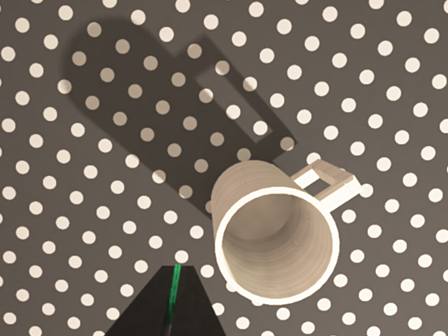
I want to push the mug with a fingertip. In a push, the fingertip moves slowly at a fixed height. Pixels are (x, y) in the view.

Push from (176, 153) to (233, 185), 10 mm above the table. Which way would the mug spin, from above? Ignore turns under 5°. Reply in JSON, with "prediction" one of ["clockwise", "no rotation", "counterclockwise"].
{"prediction": "no rotation"}
